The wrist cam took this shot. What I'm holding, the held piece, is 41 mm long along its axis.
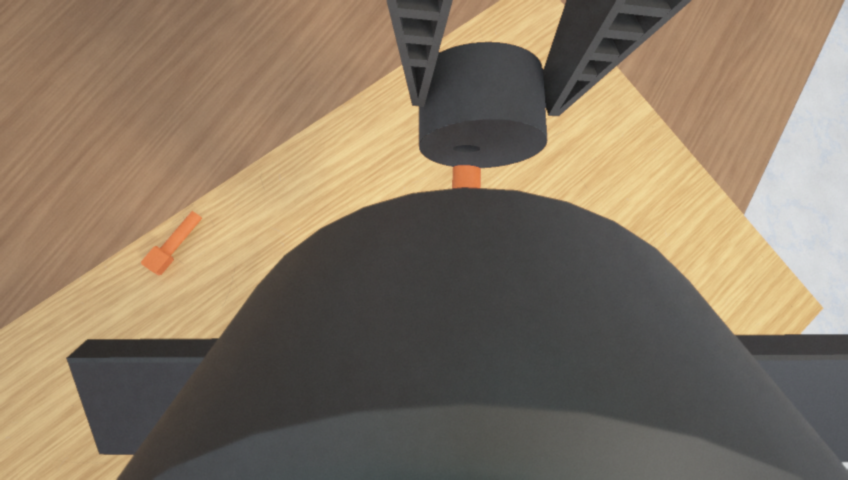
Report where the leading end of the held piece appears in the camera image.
(466, 168)
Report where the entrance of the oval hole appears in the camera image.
(466, 148)
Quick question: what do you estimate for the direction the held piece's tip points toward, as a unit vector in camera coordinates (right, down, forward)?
[0.03, -0.97, 0.24]
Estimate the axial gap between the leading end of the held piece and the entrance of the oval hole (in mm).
7.7 mm
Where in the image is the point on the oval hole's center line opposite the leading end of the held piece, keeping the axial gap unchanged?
(467, 175)
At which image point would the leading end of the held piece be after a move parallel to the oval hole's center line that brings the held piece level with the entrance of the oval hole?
(465, 141)
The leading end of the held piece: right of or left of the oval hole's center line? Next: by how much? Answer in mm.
left, 0.2 mm
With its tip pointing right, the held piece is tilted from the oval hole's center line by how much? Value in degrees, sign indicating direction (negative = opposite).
2
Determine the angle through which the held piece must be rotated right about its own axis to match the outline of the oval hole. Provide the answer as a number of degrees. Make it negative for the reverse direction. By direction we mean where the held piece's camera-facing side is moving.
0
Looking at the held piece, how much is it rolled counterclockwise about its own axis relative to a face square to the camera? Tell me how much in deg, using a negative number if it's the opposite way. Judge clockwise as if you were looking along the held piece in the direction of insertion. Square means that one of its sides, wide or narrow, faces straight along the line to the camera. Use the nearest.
-14
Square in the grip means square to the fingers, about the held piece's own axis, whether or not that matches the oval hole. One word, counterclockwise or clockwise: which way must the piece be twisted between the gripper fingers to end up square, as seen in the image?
counterclockwise
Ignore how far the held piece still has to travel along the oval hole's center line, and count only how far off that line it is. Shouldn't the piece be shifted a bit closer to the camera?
No
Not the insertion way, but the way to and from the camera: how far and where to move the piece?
5.3 mm farther from the camera
